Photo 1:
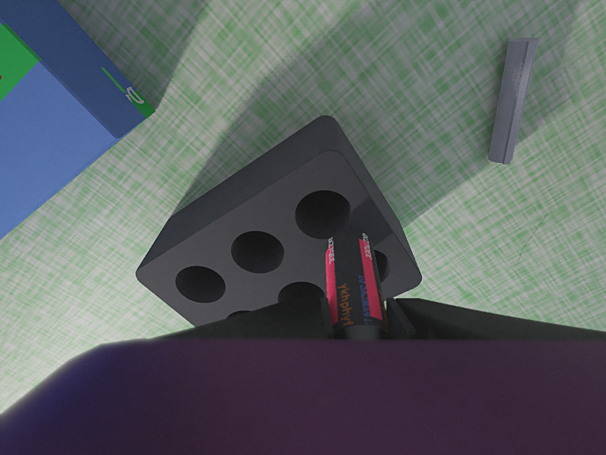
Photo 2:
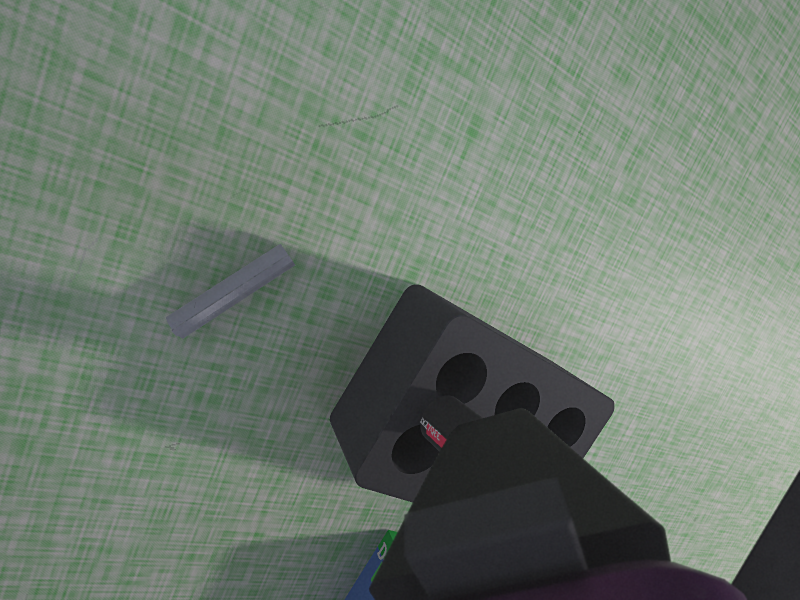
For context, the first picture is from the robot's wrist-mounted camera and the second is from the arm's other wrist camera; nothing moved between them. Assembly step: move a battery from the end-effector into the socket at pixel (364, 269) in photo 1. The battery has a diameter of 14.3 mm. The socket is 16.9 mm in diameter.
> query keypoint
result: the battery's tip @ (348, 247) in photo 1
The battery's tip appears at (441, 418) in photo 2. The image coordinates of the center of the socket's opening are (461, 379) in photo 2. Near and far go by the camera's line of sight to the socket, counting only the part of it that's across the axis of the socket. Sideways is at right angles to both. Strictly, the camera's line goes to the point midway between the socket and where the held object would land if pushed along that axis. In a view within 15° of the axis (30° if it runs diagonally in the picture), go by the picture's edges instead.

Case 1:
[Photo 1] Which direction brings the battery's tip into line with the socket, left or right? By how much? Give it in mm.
Right, 3.4 mm
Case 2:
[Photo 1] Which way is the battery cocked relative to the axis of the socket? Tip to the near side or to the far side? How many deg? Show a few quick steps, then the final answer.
If it were straight, the battery would be seen about 37° from end-on
It's seen about 44° from end-on
Its rear end leans 44 - 37 = 7° to the far side, so its tip points to the near side
Answer: Near side, 7°
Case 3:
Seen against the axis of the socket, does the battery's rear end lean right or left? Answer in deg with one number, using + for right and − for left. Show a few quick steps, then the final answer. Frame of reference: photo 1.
Tip at (348, 247)
20 mm back along its center line: (355, 301)
If it were straight, that would be at (356, 294)
The difference has a component of 2.7 px left
At about 3.94 px/mm, that's 2.7 / 3.94 = 0.7 mm
Its rear end leans asin(0.7 / 20) = 2° that way, so its tip points right
Answer: -2
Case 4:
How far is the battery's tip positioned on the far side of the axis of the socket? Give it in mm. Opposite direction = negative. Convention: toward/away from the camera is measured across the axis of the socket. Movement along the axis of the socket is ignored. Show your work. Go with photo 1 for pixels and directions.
Photo 1: tip at (348, 247), socket at (364, 269)
Photo 2: tip at (441, 418), socket at (461, 379)
Let g be the gap along the axis, d the offset away from photo 1's camera, and s the offset to the right in photo 1
s ≈ -3.4 mm
In photo 1 it looks -7.3 mm out along the axis: 0.66 g + 0.75 d + 0.02 s = -7.3
In photo 2 it looks 12.2 mm across the axis (down is positive): -0.99 d - 0.13 s = 12.2
Solving: g = 2.5 mm, d = -11.9 mm
Answer: -11.9
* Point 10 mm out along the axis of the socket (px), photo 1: (368, 291)
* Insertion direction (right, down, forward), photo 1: [0.01, -0.55, 0.83]
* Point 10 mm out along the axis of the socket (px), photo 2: (479, 395)
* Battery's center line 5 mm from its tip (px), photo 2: (450, 426)
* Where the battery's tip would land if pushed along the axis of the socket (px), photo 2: (437, 413)
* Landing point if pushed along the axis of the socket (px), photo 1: (348, 242)
